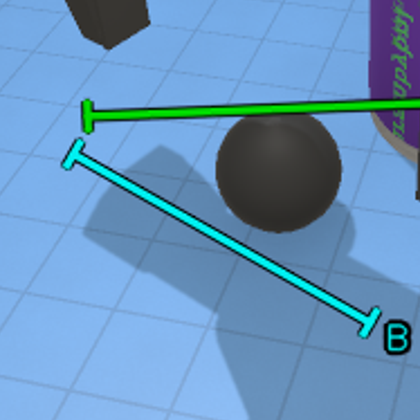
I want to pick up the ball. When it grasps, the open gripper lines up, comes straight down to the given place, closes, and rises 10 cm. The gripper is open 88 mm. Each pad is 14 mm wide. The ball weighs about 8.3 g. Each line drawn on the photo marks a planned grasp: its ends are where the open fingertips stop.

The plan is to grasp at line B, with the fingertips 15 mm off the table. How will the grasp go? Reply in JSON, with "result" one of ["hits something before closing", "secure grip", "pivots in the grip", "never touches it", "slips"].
{"result": "never touches it"}
